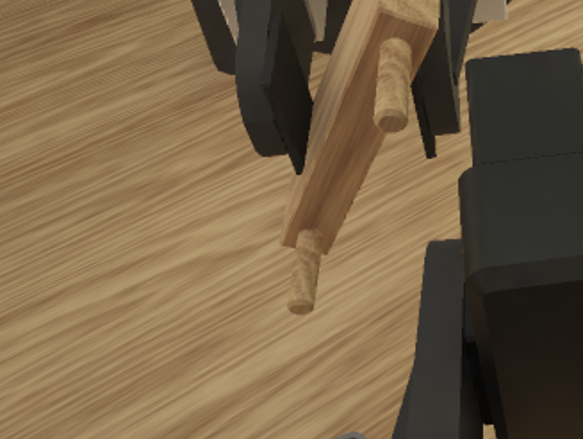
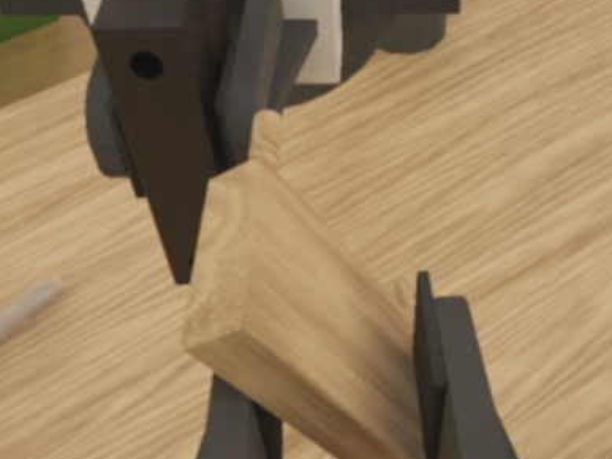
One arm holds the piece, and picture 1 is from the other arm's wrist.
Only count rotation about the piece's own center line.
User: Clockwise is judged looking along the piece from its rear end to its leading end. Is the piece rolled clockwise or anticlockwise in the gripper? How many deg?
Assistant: 29° anticlockwise

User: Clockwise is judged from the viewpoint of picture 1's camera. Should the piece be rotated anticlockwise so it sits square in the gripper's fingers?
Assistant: Yes
